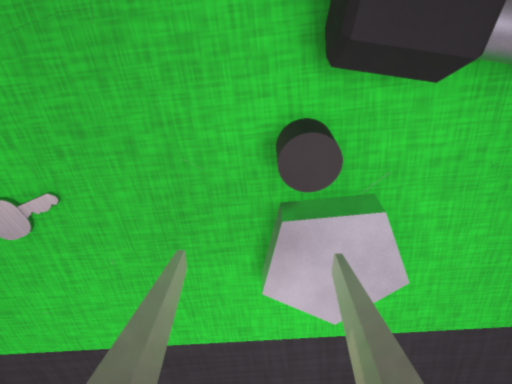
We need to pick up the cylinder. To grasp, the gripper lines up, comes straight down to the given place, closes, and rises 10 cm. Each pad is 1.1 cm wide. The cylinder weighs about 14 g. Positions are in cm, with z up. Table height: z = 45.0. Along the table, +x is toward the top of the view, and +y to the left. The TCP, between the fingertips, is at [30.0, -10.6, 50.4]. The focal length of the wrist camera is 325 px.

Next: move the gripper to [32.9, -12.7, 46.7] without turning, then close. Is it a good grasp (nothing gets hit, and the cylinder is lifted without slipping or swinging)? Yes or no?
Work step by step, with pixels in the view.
Open fingertips: [239, 160] and [369, 162]
Their height above the table: 1.7 cm
Way in: clear.
The fingers overlap it by 0.5 cm from their tips.
Width at the pads: 2.9 cm
Once gripped, the pads press on it head-on.
Weight: about 14 g
Center of mass: [307, 154], 0.1 cm horizontally from the middle of where it's gripped
The pads can hold that.
Answer: Yes

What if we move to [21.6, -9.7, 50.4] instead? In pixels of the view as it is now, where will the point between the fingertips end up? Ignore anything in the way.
[240, 381]
